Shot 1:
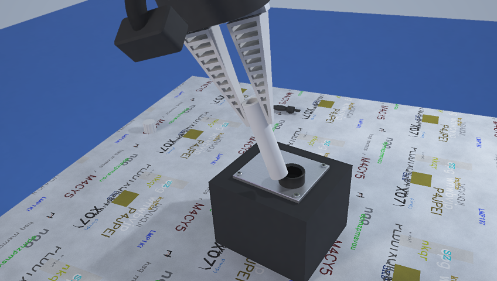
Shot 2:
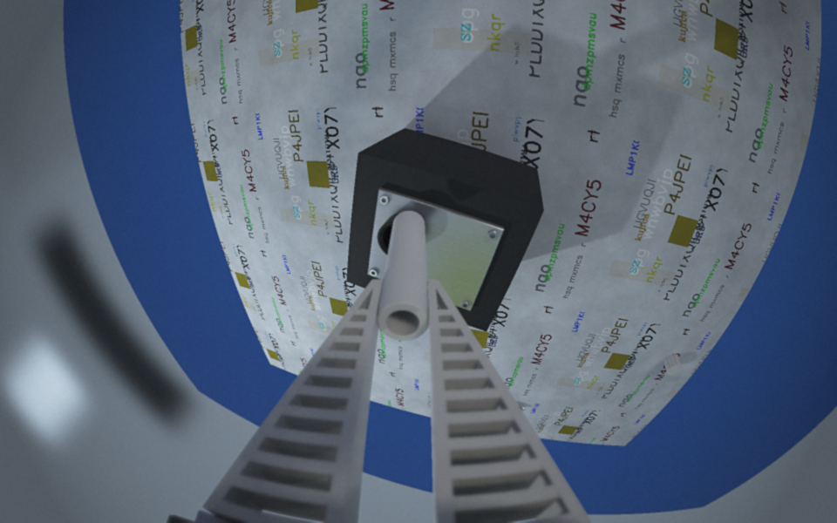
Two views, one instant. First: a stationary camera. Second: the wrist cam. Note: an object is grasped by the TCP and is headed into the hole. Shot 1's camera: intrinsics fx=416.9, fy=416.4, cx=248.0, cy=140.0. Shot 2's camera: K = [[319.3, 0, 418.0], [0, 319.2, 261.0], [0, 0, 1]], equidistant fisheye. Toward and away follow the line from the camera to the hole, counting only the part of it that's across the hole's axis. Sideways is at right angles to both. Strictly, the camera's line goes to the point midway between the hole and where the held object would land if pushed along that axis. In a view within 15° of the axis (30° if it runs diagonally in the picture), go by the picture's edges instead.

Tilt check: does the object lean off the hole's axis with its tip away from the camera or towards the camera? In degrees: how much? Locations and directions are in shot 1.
Towards, 1.8 degrees
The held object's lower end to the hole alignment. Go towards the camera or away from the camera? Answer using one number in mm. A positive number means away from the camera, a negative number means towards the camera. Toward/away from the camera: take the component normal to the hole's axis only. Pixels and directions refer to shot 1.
11.1
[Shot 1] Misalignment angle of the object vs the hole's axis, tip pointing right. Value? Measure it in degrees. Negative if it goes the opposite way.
17.1
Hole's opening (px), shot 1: [291, 170]
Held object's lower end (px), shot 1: [279, 174]
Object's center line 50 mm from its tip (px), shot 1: [263, 134]
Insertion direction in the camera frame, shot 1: [0.05, 0.85, 0.52]
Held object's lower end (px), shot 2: [408, 225]
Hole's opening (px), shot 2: [397, 242]
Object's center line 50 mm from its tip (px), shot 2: [406, 268]
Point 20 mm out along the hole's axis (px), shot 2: [385, 258]
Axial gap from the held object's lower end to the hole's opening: 3.0 mm
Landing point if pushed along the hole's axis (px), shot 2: [410, 223]
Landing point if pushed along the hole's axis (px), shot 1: [279, 176]
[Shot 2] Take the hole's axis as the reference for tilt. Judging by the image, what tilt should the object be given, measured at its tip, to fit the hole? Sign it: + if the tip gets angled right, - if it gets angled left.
12.1°
